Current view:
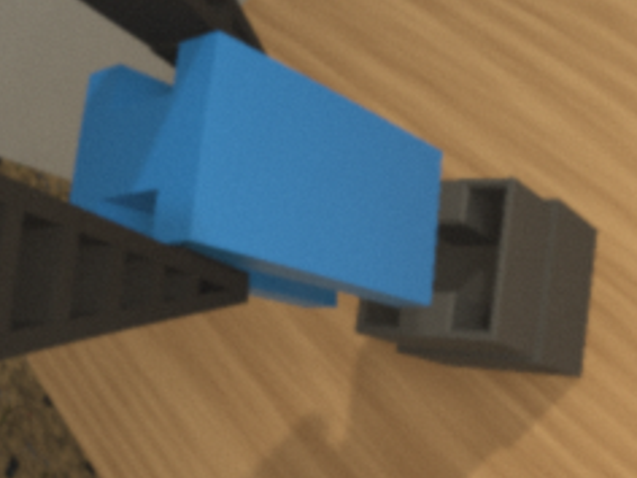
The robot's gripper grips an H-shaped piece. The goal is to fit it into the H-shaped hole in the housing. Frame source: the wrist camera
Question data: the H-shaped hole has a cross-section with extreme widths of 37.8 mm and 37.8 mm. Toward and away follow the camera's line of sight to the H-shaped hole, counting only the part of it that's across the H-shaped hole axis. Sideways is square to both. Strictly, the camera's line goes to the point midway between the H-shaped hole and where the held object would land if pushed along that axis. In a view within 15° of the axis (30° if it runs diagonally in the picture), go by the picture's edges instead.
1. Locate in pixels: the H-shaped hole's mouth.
(431, 256)
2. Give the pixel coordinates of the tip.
(371, 231)
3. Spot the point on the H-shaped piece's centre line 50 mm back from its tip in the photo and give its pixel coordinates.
(224, 178)
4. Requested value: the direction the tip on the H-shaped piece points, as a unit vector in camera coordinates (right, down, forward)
[0.49, 0.05, 0.87]
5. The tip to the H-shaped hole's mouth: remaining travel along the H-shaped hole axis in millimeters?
25.2 mm
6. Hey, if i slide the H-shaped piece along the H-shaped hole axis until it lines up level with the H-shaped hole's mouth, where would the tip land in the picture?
(423, 255)
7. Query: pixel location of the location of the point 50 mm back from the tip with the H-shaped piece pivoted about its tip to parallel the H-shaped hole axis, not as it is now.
(232, 169)
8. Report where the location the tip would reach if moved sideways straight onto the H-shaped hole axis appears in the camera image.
(379, 232)
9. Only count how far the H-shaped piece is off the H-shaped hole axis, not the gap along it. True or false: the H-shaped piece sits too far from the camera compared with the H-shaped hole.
True
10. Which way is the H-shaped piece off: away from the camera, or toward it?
away
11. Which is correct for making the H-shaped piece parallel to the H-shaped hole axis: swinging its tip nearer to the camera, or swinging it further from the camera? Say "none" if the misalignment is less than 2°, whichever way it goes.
none
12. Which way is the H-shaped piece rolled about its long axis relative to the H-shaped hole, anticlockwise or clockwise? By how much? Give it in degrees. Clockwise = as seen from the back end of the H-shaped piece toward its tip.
Anticlockwise, 2°
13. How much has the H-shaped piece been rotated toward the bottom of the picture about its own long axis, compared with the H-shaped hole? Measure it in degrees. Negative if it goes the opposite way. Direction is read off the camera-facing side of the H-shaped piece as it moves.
-2
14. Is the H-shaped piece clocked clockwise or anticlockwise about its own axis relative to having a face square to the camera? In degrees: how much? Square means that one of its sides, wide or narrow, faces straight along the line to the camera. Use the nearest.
Anticlockwise, 20°
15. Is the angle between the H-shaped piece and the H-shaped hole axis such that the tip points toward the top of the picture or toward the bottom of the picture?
Up
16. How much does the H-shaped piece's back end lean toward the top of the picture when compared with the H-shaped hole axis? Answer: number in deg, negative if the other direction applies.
-3
